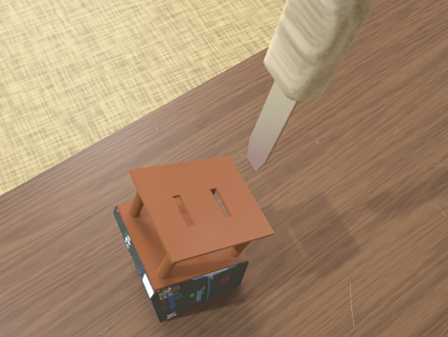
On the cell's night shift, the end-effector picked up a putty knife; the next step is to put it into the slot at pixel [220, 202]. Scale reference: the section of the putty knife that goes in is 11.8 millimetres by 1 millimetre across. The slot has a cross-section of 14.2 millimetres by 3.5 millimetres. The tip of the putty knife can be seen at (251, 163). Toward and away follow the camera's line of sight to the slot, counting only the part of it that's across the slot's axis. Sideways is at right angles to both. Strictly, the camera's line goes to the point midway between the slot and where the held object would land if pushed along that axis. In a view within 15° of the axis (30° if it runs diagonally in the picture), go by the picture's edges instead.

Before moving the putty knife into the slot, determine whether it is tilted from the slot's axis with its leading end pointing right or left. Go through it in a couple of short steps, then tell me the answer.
Leading end at (251, 163)
50 mm back along its center line: (304, 52)
If it were straight, that would be at (328, 53)
The difference has a component of 20.1 px left
At about 3.47 px/mm, that's 20.1 / 3.47 = 5.8 mm
Its rear end leans asin(5.8 / 50) = 7° that way, so its leading end points right
So: right

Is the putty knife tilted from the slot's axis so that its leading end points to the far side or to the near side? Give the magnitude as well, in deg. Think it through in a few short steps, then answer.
If it were straight, the putty knife would be seen about 50° from end-on
It's seen about 43° from end-on
Its rear end leans 50 - 43 = 7° to the near side, so its leading end points to the far side
So: 7° to the far side

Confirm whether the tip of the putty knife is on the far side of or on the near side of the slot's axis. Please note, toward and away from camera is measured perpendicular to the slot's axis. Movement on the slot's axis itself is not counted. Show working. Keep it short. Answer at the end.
Leading end at (251, 163), slot at (220, 202)
Gap along the axis ≈ 17.0 mm
Pushed straight in, it lands at (233, 189)
Its miss has a component of 17.6 px to the far side
Scale that way ≈ 1.73 px/mm
Offset = 17.6 / 1.73 = 10.2 mm
So: far side

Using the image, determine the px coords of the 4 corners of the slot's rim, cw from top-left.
(209, 189), (216, 187), (232, 215), (225, 217)

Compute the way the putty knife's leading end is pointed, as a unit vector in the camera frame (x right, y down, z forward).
[-0.21, 0.46, 0.87]

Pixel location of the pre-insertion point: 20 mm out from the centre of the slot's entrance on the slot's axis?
(242, 171)

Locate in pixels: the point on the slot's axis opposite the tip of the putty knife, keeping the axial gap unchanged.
(238, 176)
